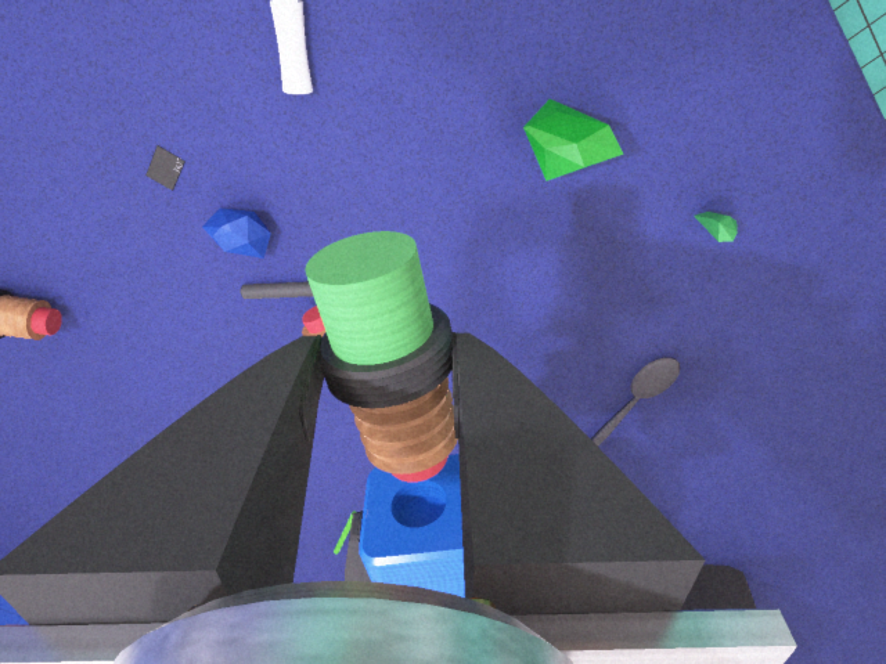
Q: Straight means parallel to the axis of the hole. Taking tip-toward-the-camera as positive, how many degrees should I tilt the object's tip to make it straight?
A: -2.3 degrees
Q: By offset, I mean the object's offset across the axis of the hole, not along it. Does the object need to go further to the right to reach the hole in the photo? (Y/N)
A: N
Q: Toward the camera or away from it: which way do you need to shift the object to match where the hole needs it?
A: Away
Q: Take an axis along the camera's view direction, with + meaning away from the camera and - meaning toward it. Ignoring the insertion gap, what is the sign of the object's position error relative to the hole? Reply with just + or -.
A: -
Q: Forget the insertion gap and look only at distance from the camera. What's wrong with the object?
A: Too close to the camera.
